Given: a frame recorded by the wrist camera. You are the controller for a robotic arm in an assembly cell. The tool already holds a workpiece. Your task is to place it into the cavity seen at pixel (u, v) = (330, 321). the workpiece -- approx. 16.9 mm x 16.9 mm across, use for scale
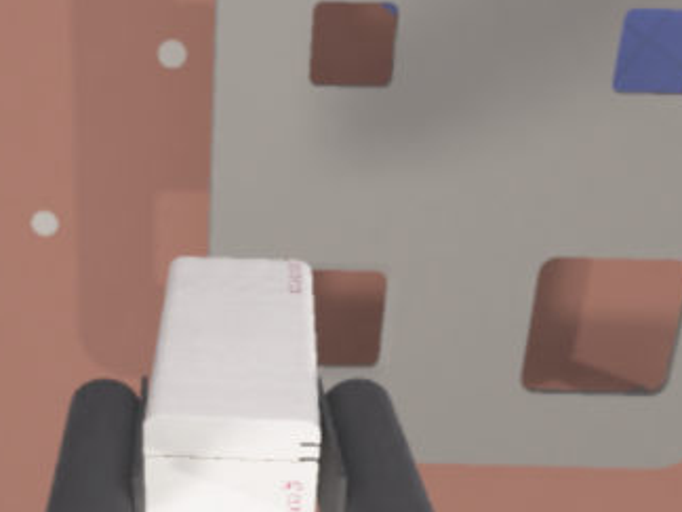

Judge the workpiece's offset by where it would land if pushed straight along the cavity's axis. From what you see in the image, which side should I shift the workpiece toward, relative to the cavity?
The right

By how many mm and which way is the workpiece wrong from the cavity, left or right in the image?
12.5 mm left

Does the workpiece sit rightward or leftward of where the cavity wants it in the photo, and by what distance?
Leftward, 12.5 mm

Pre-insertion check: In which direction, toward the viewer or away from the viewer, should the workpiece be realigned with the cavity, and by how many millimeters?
Away from the viewer, 21.0 mm

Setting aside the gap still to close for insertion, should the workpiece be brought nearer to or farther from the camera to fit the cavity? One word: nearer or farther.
farther

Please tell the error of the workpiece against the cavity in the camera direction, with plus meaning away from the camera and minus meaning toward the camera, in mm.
-21.0 mm

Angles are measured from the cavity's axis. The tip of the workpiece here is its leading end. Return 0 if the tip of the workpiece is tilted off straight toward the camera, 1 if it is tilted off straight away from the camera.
0

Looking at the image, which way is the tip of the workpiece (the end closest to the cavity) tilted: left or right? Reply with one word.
right

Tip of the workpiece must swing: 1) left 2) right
1
